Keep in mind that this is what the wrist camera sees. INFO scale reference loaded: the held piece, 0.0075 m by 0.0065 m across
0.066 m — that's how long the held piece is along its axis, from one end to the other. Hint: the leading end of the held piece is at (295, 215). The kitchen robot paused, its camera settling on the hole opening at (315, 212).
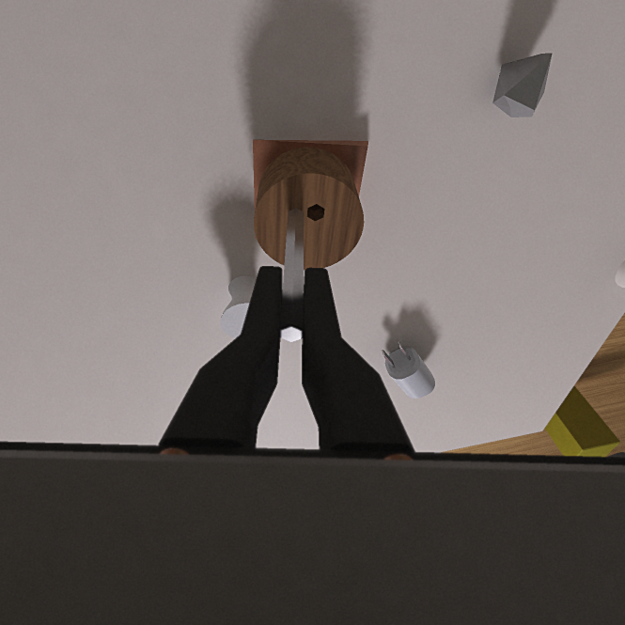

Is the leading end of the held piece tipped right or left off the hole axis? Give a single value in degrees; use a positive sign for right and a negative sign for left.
2
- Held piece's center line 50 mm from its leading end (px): (292, 297)
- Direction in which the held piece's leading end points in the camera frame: [0.01, -0.68, 0.74]
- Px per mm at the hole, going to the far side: 2.1
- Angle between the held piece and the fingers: 4°
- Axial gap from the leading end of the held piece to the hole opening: 1.2 mm
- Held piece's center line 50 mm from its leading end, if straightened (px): (297, 295)
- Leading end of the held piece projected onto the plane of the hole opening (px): (295, 213)
